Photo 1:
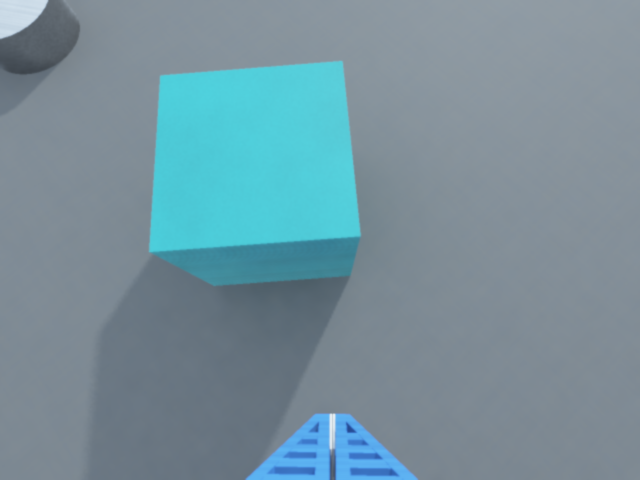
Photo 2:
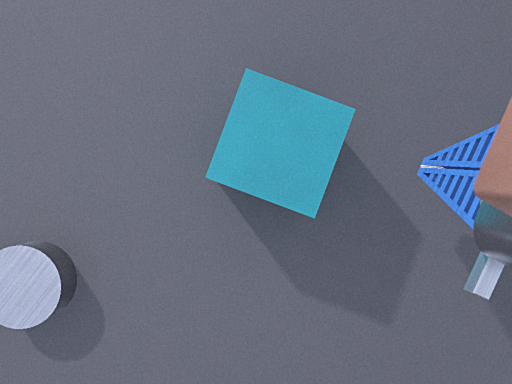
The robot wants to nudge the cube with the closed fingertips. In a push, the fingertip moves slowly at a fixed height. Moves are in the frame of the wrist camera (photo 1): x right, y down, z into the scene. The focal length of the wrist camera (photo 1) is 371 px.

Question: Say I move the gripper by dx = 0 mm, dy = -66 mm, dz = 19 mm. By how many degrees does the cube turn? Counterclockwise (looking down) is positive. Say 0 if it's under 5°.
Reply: 18
